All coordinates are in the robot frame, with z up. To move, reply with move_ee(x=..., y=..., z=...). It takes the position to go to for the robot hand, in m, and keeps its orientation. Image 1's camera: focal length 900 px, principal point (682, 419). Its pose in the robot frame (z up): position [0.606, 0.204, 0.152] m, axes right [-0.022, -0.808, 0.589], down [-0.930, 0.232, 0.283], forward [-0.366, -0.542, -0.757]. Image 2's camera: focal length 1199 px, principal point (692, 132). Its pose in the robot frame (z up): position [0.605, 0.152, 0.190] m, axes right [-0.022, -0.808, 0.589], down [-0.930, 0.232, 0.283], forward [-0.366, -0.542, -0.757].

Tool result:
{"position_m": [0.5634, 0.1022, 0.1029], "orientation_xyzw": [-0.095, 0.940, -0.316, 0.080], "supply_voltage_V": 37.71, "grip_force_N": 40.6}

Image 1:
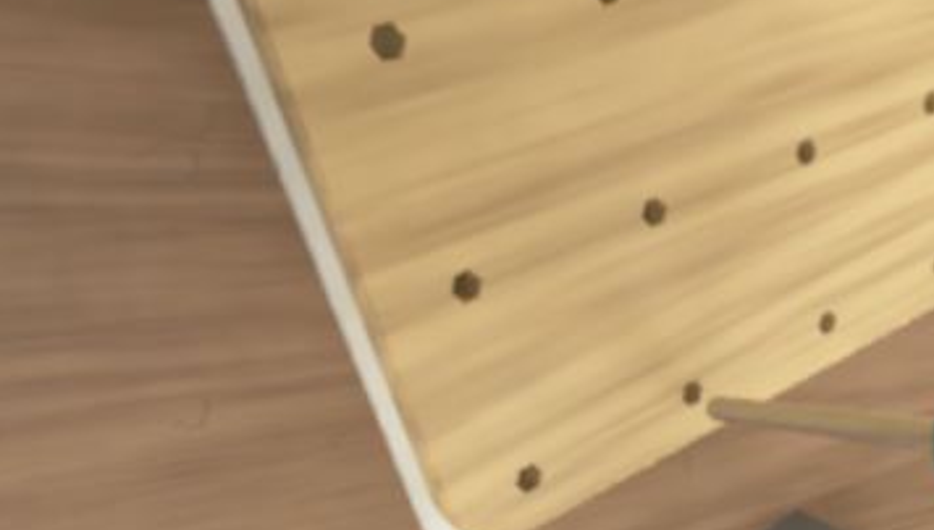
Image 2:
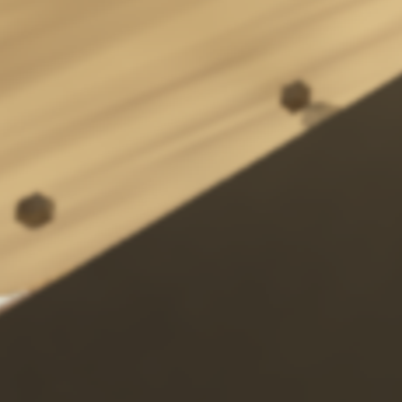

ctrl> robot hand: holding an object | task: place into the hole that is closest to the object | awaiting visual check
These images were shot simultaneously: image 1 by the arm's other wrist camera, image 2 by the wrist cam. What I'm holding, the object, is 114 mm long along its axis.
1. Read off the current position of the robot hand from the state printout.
[0.5634, 0.1022, 0.1029]
